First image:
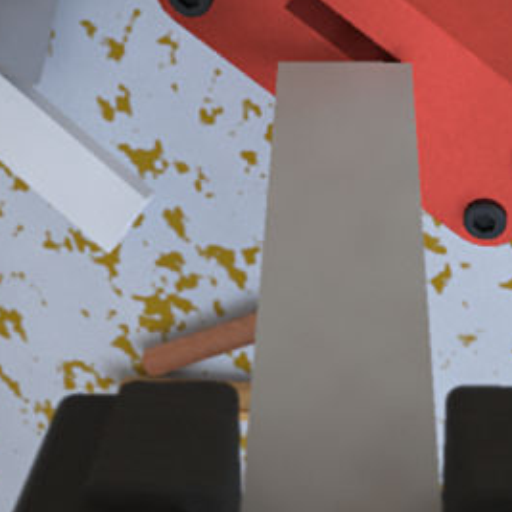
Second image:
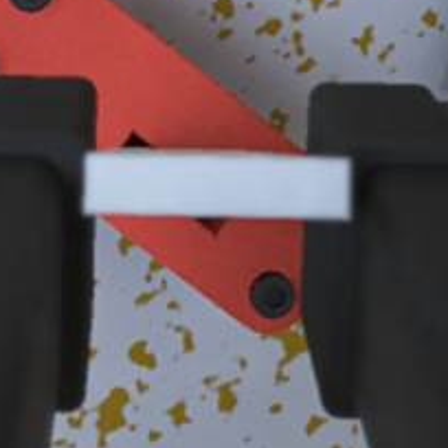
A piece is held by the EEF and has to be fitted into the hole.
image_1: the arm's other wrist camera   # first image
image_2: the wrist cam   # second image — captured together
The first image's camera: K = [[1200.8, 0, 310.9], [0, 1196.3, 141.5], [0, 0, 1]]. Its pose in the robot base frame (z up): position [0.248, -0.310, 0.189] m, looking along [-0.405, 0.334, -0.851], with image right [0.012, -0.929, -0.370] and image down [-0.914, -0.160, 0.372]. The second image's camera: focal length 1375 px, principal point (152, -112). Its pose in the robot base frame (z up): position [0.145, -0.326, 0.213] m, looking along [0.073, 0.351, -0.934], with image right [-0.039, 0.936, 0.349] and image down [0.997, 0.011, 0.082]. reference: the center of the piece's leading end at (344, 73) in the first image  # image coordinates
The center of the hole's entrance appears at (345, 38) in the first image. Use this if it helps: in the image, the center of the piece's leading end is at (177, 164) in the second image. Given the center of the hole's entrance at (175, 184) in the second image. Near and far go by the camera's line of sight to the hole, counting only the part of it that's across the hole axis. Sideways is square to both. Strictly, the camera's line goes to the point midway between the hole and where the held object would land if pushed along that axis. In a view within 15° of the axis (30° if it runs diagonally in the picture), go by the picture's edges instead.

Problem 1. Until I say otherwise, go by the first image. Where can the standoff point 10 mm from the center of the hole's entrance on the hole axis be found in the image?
(329, 73)

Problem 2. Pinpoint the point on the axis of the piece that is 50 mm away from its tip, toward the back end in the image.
(342, 370)

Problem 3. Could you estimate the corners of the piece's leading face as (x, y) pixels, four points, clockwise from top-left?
(278, 61), (411, 61), (410, 85), (279, 84)

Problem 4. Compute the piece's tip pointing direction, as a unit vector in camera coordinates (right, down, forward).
[0.03, -0.62, 0.78]

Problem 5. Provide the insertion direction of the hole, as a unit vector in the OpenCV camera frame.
[0.22, -0.50, 0.84]

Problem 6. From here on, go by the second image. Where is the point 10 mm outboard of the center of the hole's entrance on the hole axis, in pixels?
(193, 197)

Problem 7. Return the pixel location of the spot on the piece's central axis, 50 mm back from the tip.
(192, 172)

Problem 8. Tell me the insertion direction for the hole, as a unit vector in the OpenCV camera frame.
[-0.20, 0.04, 0.98]

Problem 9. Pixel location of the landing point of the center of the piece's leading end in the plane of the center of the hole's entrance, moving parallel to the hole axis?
(171, 159)

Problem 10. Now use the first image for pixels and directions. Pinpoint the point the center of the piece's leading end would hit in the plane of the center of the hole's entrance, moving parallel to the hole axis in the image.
(350, 60)

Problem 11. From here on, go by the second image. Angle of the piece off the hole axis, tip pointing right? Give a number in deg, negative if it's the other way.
11

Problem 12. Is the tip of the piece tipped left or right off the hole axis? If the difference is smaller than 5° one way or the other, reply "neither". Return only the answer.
right

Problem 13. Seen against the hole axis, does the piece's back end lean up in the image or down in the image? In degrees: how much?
up, 8°

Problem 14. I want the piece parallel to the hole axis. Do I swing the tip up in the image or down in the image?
up

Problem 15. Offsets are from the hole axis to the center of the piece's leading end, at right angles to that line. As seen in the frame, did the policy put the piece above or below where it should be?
Above

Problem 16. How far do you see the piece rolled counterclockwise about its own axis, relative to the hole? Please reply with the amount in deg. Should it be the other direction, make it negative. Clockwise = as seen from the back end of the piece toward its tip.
36

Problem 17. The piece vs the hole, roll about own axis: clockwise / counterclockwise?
counterclockwise

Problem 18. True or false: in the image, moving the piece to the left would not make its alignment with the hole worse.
False

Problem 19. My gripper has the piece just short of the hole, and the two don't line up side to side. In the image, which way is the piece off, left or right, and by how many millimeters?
Left, 1 mm

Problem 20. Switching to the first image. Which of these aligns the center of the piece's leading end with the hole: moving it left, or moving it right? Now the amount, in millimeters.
left, 2 mm

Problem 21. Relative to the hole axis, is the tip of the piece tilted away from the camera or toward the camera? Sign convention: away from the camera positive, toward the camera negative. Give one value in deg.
-3

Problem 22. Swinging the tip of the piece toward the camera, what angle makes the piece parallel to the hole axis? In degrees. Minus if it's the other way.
-3
